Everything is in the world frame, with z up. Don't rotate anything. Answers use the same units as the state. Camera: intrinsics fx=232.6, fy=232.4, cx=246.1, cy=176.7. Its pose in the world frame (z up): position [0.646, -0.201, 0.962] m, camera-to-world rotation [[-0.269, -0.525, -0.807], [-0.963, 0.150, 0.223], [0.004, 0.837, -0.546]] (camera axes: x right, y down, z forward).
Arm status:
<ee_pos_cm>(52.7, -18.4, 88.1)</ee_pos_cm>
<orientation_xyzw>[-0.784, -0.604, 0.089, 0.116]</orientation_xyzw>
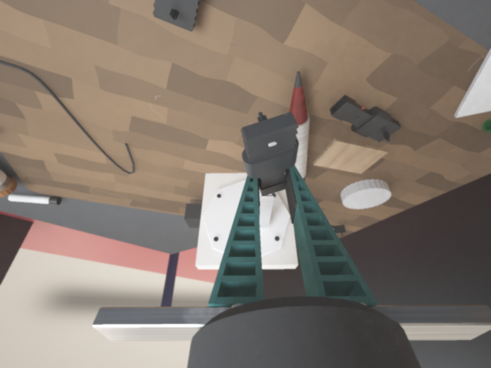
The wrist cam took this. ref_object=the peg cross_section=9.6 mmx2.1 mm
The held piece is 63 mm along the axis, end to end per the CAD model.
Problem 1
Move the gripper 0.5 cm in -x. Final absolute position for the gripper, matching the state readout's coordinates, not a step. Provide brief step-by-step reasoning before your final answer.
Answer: Now at (52.7, -18.4, 88.1)
Move by (-0.5, 0.0, 0.0)
x: 52.7 - 0.5 = 52.2
y: -18.4 + 0.0 = -18.4
z: 88.1 + 0.0 = 88.1
Answer: (52.2, -18.4, 88.1)
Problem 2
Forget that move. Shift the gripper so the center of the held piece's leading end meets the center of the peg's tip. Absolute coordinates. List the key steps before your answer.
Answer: Now at (52.7, -18.4, 88.1)
Move by (-2.7, 0.8, -0.9)
x: 52.7 - 2.7 = 50.0
y: -18.4 + 0.8 = -17.6
z: 88.1 - 0.9 = 87.2
Answer: (50.0, -17.6, 87.2)
